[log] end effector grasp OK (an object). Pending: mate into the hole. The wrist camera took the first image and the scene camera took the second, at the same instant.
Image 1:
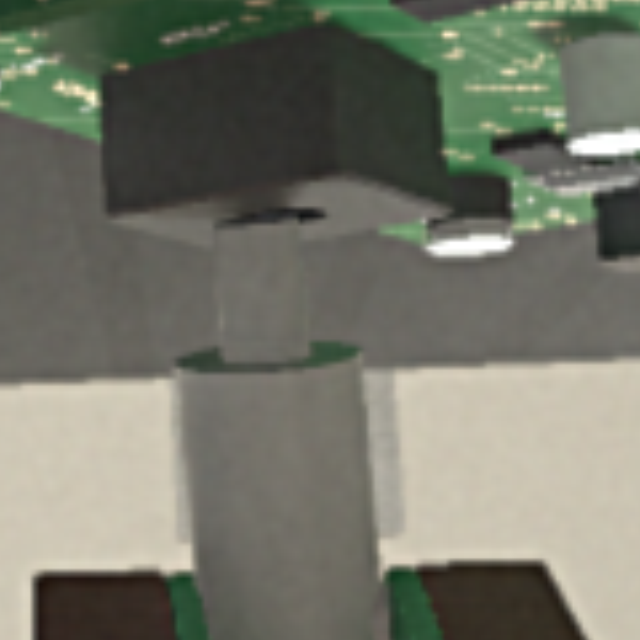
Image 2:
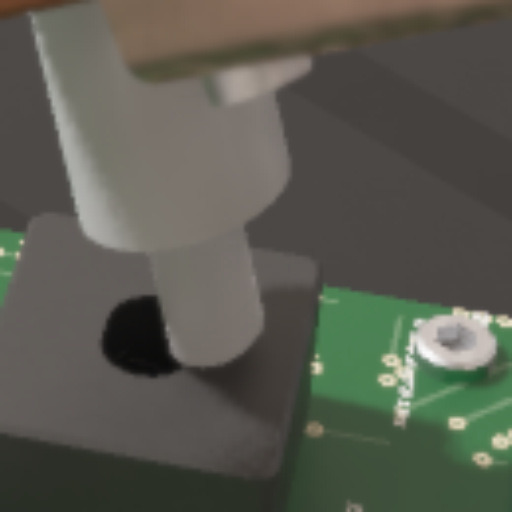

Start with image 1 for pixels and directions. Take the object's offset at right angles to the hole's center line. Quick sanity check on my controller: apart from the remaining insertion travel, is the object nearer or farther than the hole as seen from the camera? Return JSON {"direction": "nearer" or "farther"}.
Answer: {"direction": "nearer"}
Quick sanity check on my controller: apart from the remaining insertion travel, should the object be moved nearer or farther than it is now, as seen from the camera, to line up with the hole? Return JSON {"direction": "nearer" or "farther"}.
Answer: {"direction": "farther"}
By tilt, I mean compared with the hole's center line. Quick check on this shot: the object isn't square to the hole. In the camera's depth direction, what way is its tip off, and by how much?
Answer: Toward the camera, 19°
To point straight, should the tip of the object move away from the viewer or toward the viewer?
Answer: away
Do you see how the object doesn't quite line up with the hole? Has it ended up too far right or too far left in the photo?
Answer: It's ended up too far left.
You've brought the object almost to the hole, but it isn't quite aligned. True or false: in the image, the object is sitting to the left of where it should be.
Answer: True
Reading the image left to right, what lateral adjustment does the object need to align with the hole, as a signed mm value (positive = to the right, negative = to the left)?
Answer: +2 mm
